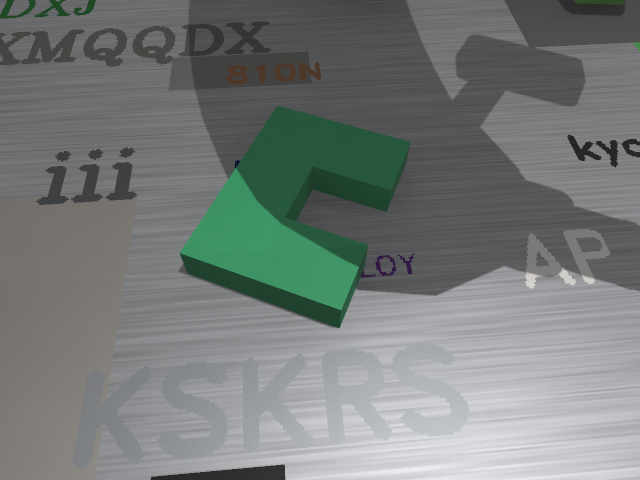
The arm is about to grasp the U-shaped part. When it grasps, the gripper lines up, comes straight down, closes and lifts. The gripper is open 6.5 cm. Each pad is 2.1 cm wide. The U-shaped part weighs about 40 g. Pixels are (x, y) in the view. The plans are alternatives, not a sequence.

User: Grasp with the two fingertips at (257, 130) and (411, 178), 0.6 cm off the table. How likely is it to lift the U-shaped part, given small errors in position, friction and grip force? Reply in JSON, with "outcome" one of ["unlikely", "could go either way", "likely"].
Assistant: {"outcome": "likely"}

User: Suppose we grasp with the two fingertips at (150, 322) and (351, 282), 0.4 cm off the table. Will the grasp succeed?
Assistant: No

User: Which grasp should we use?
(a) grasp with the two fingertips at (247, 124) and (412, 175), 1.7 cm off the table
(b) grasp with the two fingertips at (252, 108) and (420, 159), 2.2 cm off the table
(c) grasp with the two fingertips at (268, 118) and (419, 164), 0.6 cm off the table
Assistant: (c)
